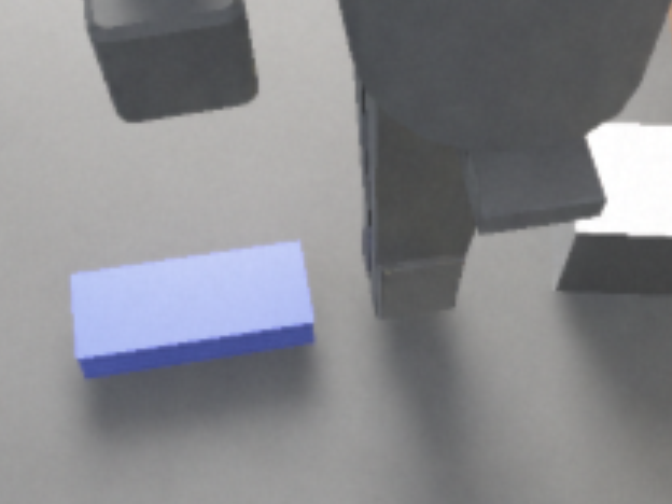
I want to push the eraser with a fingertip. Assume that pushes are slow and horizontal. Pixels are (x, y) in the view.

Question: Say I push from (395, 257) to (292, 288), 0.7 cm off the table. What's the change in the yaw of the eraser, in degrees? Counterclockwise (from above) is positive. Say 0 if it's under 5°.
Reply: 0
